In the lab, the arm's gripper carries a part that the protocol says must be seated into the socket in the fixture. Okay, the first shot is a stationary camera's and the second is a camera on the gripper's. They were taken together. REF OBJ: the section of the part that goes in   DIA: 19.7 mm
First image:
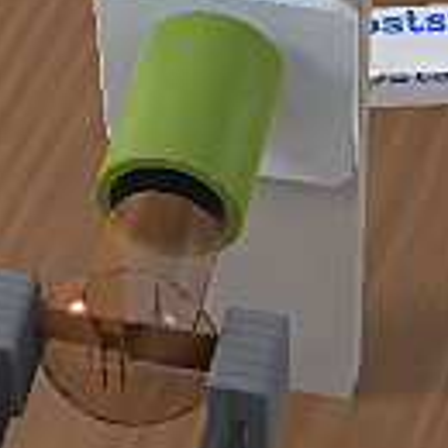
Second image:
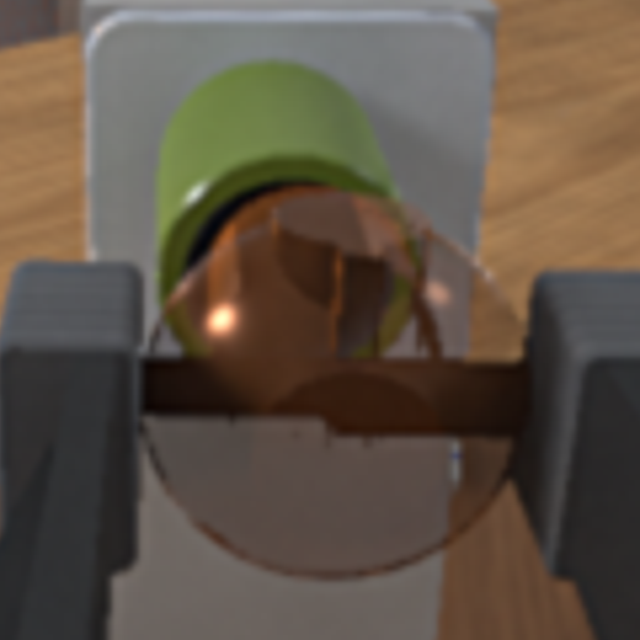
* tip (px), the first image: (166, 228)
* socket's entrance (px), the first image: (168, 208)
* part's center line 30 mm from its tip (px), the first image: (123, 364)
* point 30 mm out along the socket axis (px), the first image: (126, 342)
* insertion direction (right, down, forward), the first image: [0.22, -0.73, 0.65]
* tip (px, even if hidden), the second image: (308, 281)
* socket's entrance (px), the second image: (288, 280)
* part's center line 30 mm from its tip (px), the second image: (339, 419)
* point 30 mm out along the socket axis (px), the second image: (313, 417)
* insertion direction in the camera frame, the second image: [-0.01, -0.44, 0.90]
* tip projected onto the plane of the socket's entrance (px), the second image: (303, 255)
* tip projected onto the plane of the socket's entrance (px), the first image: (175, 199)
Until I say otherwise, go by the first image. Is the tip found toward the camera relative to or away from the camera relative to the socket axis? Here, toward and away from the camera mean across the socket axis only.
toward
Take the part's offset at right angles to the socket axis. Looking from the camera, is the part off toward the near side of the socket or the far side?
Near side
